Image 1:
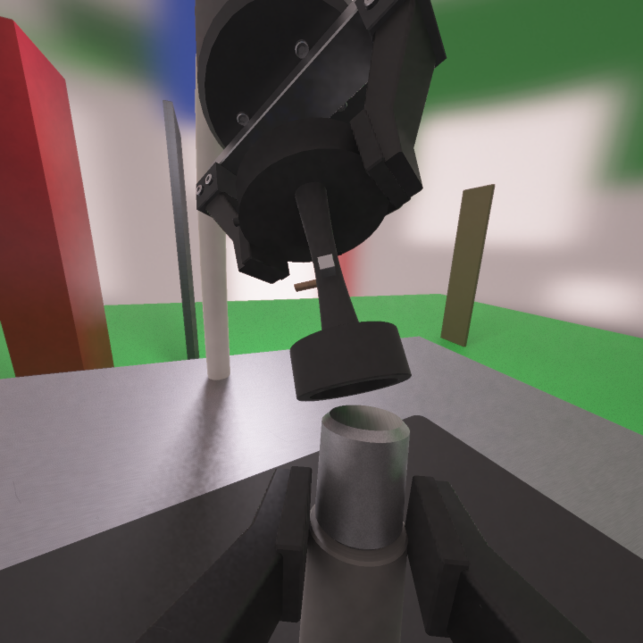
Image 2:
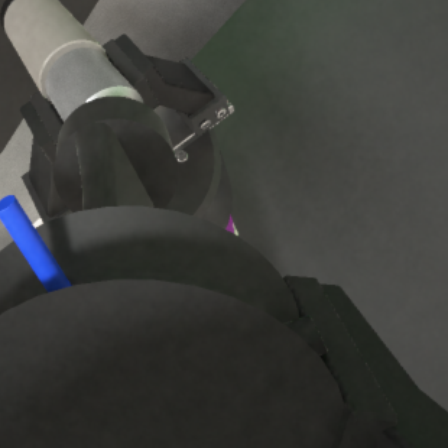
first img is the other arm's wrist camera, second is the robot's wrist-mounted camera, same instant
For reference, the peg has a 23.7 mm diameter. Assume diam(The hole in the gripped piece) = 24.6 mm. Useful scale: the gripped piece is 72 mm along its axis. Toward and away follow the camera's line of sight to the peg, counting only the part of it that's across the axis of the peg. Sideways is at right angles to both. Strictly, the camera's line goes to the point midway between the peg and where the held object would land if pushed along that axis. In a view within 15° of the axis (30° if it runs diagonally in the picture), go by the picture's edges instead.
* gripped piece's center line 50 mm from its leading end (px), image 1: [320, 241]
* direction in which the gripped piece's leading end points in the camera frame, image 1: [0.18, 0.92, -0.36]
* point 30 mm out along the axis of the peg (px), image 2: [167, 198]
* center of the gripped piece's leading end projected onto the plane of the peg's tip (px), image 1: [352, 415]
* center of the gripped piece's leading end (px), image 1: [353, 389]
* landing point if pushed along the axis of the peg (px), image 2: [102, 132]
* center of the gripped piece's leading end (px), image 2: [113, 147]
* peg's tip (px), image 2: [112, 124]
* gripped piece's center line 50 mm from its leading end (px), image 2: [124, 297]
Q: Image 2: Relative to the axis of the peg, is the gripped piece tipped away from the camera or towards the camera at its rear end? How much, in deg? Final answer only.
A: towards, 22 degrees
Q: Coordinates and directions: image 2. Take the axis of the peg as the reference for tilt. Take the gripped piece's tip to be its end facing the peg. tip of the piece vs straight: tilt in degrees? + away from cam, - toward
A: +22°
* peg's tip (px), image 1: [365, 416]
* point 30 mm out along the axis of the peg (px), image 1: [373, 307]
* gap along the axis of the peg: 7.0 mm
